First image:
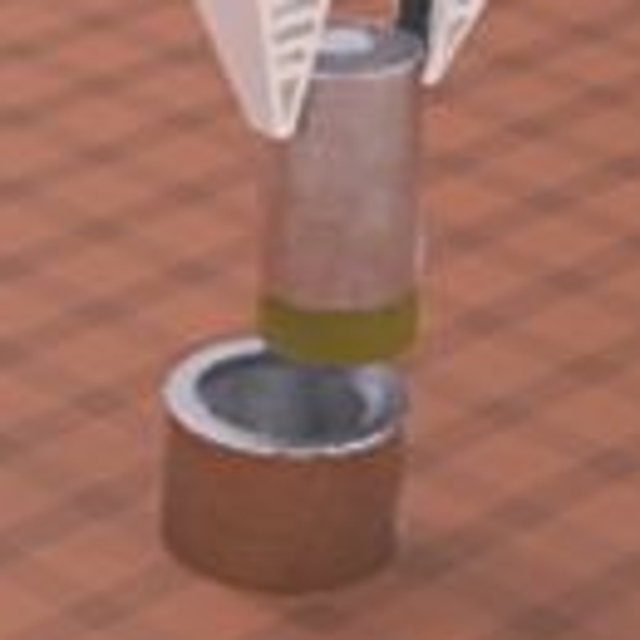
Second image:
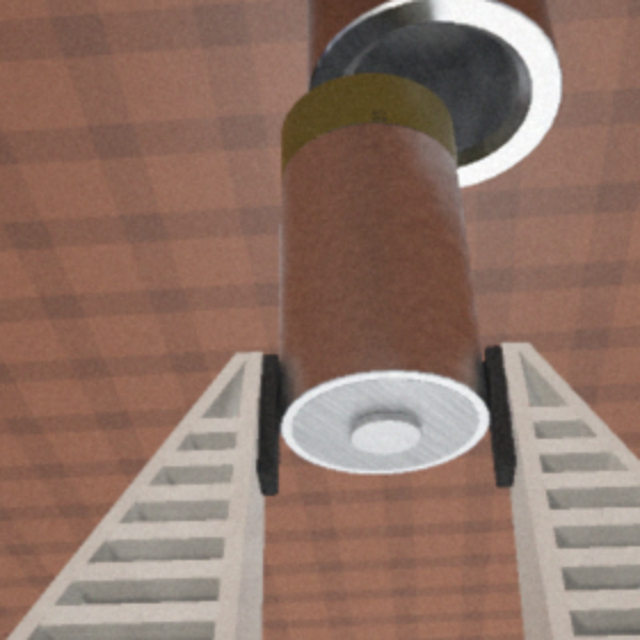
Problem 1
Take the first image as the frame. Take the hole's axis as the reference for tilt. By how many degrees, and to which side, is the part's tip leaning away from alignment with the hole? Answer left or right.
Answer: 3 degrees, right

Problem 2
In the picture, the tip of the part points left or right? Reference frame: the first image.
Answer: right

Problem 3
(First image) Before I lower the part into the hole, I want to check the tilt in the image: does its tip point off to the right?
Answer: Yes

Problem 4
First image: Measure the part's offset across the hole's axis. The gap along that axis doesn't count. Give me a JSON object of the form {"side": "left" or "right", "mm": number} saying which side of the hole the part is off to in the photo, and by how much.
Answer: {"side": "right", "mm": 7}

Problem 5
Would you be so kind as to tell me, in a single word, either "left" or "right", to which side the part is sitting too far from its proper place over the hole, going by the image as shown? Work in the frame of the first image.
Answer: right

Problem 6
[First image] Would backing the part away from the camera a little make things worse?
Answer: Yes

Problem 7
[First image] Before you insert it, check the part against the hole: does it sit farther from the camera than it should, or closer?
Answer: Farther
